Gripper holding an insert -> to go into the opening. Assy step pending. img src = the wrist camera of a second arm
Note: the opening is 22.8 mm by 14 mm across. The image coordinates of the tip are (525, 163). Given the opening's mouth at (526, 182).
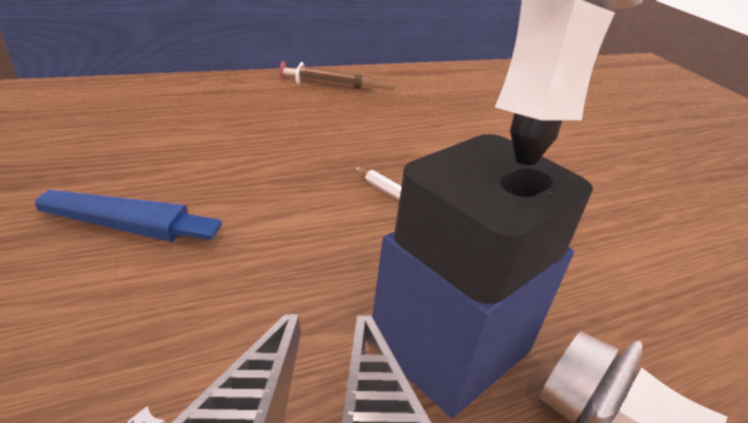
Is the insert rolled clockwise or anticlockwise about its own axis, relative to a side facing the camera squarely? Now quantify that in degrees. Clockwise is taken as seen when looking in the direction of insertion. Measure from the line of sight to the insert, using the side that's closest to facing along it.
28° clockwise
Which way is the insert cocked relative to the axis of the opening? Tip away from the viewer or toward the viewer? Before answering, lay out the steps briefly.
If it were straight, the insert would be seen about 64° from end-on
It's seen about 79° from end-on
Its top leans 79 - 64 = 15° away from the viewer, so its tip points toward the viewer
=> toward
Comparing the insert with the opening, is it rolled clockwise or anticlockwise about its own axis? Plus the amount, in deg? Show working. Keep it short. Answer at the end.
Across its tip, its midline runs from (519, 161) to (531, 165)
Matched to the opening, that would run from (519, 161) to (531, 165)
So it's rolled about 0°
=> 0°
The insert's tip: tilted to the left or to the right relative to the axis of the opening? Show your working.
Tip at (525, 163)
30 mm back along its center line: (551, 72)
If it were straight, that would be at (553, 77)
The difference has a component of 4.0 px to the left
At about 3.25 px/mm, that's 4.0 / 3.25 = 1.2 mm
Its top leans asin(1.2 / 30) = 2° that way, so its tip points to the right
=> right
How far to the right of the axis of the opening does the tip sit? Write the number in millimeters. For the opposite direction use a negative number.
-2.3
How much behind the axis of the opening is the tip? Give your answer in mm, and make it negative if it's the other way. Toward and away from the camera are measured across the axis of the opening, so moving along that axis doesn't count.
+1.0
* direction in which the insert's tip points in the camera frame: [-0.17, 0.90, 0.40]
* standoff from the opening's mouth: 6.4 mm
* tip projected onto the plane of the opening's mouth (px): (520, 179)
